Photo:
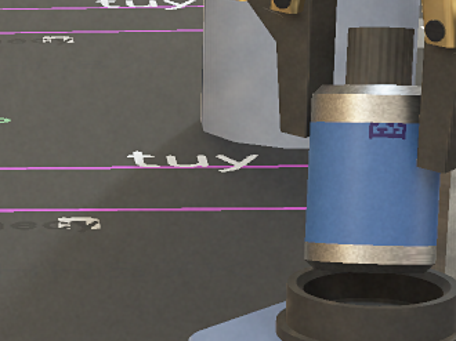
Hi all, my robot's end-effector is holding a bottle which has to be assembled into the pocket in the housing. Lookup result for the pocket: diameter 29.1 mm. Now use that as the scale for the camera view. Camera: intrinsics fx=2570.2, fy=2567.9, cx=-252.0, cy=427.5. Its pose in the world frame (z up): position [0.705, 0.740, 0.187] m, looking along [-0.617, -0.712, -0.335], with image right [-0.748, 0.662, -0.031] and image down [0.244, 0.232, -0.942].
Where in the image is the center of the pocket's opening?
(373, 284)
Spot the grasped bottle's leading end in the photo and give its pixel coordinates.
(368, 270)
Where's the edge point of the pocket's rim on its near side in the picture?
(372, 303)
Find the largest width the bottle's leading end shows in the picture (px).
112 px
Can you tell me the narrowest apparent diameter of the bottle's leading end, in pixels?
5 px
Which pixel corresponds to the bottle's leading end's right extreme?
(425, 272)
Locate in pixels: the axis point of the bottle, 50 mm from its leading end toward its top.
(381, 32)
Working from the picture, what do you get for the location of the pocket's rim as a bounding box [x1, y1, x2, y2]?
[303, 265, 443, 303]
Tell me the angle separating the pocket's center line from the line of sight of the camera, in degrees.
73.7°
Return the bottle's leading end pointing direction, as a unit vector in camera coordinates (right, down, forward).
[-0.02, 0.99, 0.11]
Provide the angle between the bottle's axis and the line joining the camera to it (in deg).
87.6°
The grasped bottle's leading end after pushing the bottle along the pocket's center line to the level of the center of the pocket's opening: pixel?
(368, 283)
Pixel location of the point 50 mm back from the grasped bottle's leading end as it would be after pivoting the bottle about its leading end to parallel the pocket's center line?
(381, 36)
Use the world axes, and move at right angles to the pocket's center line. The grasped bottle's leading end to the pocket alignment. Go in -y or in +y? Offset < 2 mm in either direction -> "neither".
neither
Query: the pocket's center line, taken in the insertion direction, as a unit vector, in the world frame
[0.00, 0.00, -1.00]
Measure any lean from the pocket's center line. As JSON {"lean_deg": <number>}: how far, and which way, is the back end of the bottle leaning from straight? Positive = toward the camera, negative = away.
{"lean_deg": -13.6}
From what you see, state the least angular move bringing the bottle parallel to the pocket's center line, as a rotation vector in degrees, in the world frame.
[-8, 11, 0]
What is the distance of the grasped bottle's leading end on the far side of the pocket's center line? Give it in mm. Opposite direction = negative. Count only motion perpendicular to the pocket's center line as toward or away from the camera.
0
